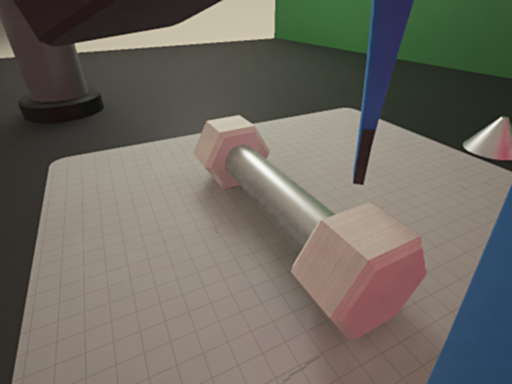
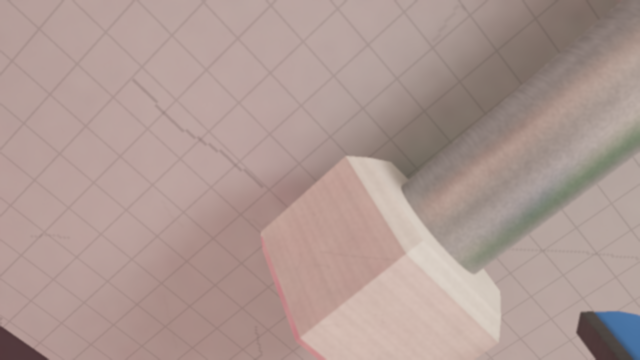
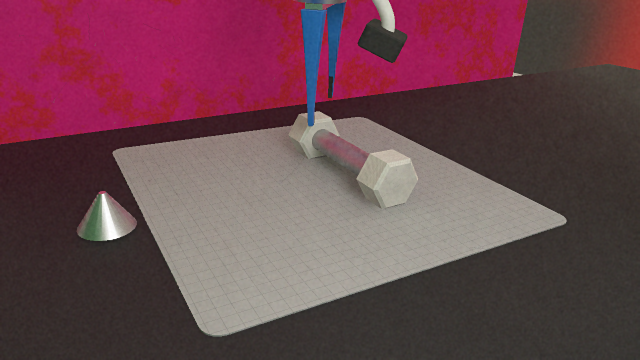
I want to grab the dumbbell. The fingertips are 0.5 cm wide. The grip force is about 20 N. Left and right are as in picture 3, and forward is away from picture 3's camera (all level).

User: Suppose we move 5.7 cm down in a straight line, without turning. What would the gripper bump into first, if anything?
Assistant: The table
